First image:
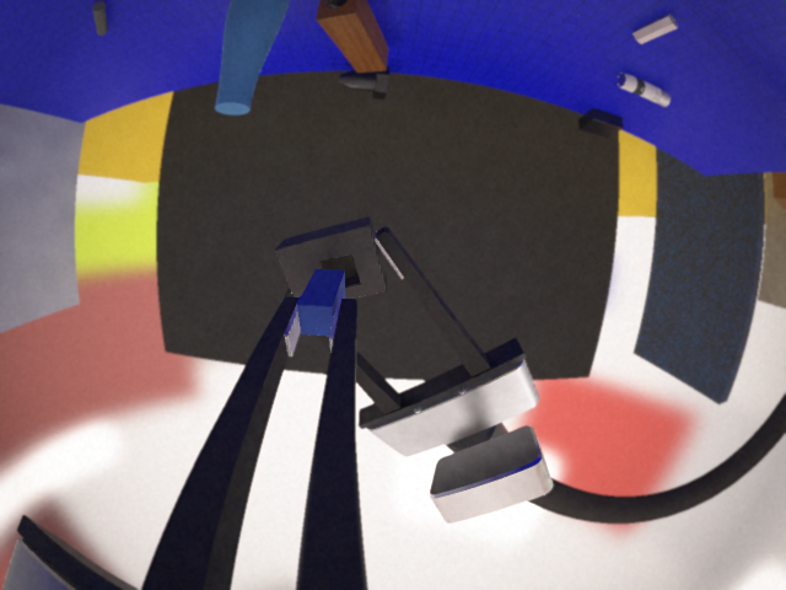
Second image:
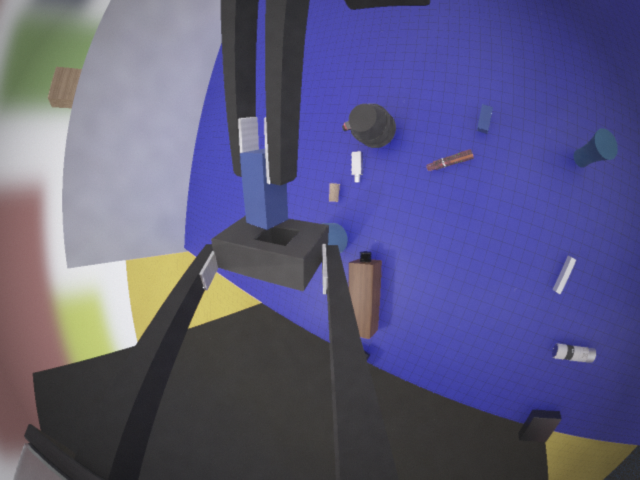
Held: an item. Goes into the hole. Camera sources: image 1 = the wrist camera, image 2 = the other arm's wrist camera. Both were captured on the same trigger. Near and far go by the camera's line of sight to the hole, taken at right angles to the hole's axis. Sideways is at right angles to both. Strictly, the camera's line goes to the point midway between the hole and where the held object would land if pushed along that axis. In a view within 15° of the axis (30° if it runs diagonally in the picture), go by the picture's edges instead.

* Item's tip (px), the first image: (330, 282)
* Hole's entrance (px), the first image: (340, 272)
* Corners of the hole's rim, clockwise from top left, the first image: (320, 262), (351, 254), (360, 283), (330, 290)
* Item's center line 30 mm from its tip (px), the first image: (316, 319)
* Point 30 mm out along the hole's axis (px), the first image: (330, 306)
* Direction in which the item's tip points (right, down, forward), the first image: [0.00, -0.48, 0.88]
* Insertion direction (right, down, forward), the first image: [-0.02, -0.49, 0.87]
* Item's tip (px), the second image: (267, 221)
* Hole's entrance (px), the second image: (277, 234)
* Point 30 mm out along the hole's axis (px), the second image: (274, 169)
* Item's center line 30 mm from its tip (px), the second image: (263, 154)
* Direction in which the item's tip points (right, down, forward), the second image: [-0.01, 0.89, 0.46]
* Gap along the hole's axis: 6.2 mm
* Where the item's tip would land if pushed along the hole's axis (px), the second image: (268, 233)
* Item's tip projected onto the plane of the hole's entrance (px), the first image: (332, 276)
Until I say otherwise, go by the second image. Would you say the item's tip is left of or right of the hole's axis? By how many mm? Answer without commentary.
Left, 4.1 mm
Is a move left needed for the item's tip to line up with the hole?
No
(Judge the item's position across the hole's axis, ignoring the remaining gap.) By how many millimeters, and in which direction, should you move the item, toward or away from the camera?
1.1 mm toward the camera
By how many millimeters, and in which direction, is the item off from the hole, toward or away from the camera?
1.1 mm away from the camera
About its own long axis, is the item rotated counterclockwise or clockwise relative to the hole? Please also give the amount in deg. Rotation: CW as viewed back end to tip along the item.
Clockwise, 15.7°
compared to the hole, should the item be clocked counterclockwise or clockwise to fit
counterclockwise
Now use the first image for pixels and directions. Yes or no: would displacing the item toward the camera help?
Yes
